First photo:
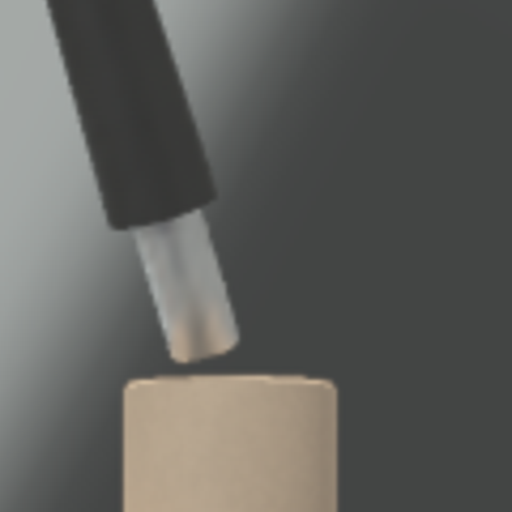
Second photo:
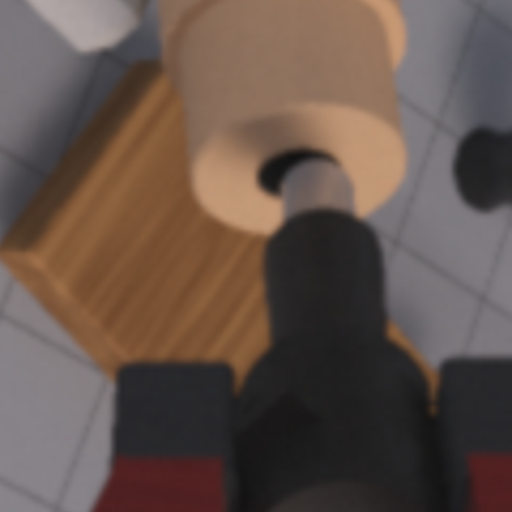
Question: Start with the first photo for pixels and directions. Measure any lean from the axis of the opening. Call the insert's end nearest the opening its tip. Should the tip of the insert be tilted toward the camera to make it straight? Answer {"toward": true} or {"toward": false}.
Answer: {"toward": true}

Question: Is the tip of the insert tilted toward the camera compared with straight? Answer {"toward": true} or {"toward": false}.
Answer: {"toward": false}

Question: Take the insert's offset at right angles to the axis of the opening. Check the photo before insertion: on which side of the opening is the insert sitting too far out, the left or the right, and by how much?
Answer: The left, 2 mm

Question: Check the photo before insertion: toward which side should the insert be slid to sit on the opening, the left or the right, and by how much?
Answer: The right, 2 mm

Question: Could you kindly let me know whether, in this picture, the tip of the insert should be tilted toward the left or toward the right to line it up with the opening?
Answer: The tip should be tilted toward the left.
